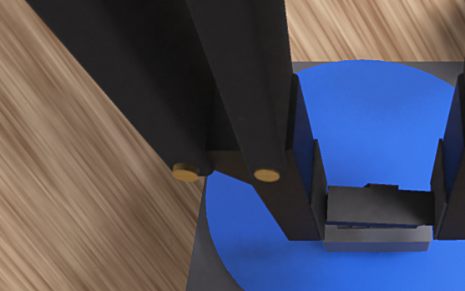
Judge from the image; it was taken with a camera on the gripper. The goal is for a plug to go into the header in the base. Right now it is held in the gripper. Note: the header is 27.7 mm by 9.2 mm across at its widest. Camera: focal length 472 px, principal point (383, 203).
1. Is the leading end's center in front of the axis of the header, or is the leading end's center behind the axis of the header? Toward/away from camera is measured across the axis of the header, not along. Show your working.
Leading end at (367, 212), header at (376, 216)
Gap along the axis ≈ 14.9 mm
Pushed straight in, it lands at (368, 230)
Its miss has a component of 14.0 px toward the viewer
Scale that way ≈ 2.76 px/mm
Offset = 14.0 / 2.76 = 5.1 mm
Final answer: in front
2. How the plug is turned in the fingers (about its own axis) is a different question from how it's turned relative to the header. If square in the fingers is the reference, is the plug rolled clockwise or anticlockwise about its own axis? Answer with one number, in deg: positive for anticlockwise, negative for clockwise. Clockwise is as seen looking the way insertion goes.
-2
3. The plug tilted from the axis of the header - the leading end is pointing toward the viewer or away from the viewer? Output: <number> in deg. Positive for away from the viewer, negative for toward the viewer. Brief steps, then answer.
Leading end at (367, 212)
20 mm back along its center line: (380, 206)
If it were straight, that would be at (365, 182)
The difference has a component of 22.6 px toward the viewer
At about 3.4 px/mm, that's 22.6 / 3.4 = 6.6 mm
Its rear end leans asin(6.6 / 20) = 19° that way, so its leading end points away from the viewer
Final answer: 19
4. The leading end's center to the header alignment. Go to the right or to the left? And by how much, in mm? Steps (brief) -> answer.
Leading end at (367, 212), header at (376, 216)
Gap along the axis ≈ 14.9 mm
Pushed straight in, it lands at (368, 230)
Its miss has a component of 8.6 px to the left
Scale that way ≈ 2.98 px/mm
Offset = 8.6 / 2.98 = 2.9 mm
Final answer: right, 2.9 mm
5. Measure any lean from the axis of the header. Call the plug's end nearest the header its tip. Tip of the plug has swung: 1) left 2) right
1
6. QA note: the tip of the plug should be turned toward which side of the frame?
Right
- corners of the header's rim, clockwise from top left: (336, 204), (417, 203), (418, 228), (335, 229)
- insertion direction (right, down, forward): [-0.01, 0.42, 0.91]
